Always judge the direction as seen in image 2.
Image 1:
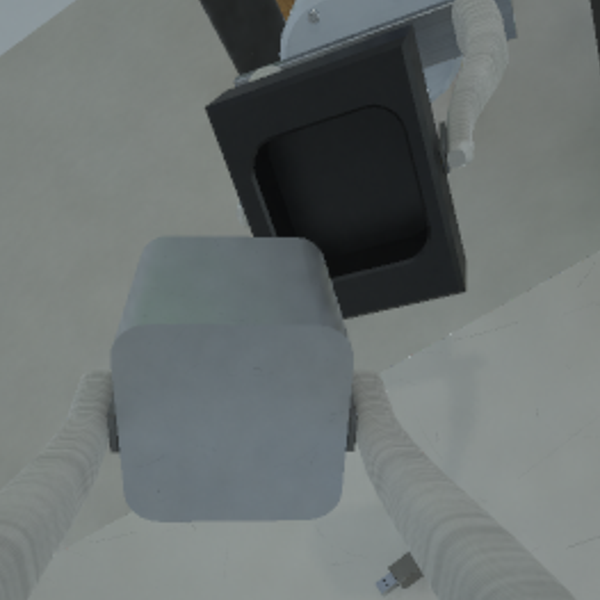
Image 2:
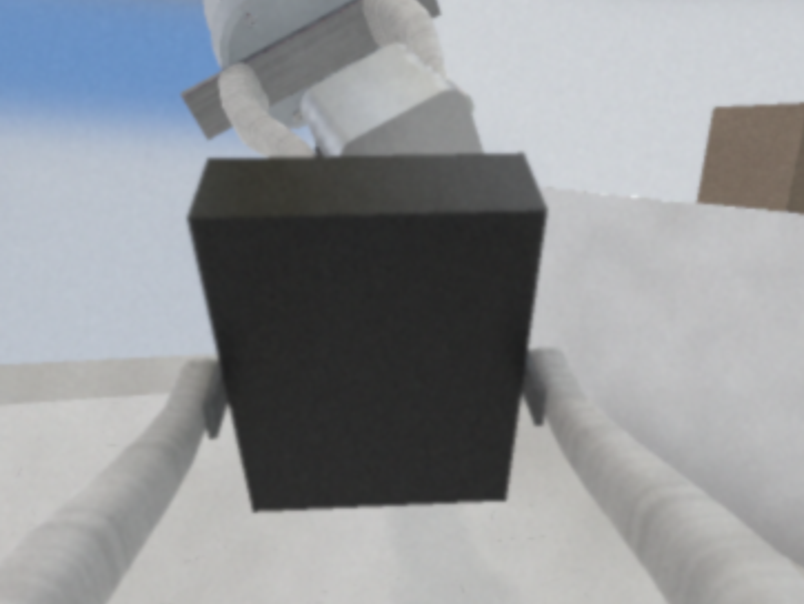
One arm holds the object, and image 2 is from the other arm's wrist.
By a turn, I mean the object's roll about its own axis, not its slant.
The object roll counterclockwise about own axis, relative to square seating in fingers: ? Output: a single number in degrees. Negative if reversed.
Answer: 0
